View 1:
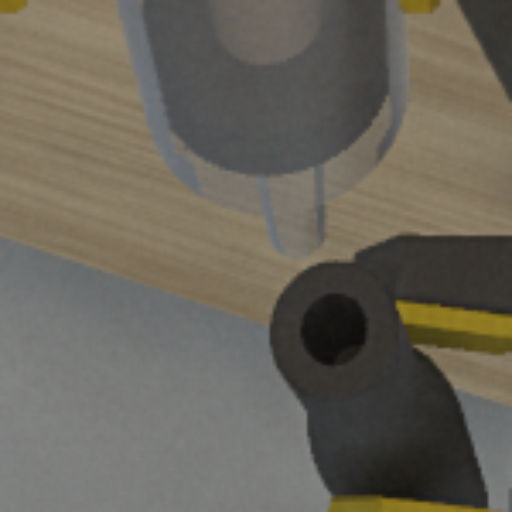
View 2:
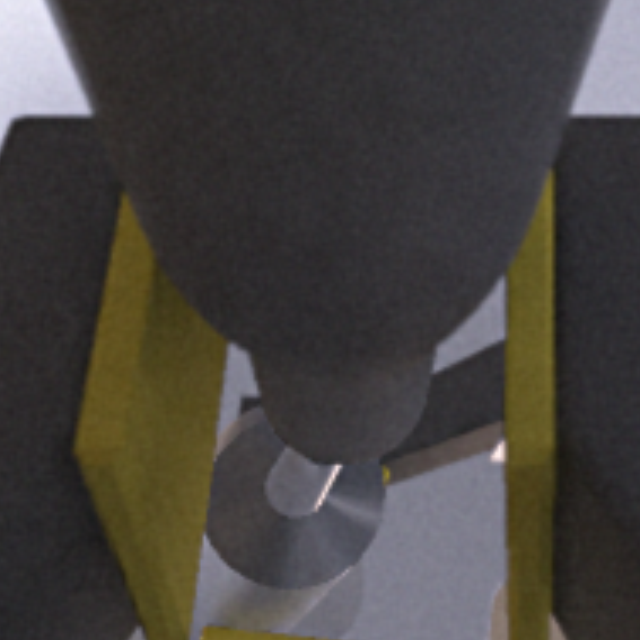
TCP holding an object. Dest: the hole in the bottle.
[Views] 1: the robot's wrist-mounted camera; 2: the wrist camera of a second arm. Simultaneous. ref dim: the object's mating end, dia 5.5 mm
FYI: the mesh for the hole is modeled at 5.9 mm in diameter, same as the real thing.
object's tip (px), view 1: [297, 229]
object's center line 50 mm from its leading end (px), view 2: [267, 534]
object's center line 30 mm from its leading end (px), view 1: [271, 45]
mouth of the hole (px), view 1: [334, 329]
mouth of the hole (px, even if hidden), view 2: [344, 380]
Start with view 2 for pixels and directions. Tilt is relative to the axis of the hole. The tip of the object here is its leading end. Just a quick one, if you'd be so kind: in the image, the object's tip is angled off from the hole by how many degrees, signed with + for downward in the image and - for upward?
-3.1°
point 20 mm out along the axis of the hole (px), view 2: [345, 427]
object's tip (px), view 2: [324, 439]
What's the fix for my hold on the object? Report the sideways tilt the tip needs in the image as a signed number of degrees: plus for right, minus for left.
-7.7°
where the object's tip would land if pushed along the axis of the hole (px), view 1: [336, 308]
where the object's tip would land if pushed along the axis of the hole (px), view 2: [318, 380]
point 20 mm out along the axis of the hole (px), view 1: [305, 273]
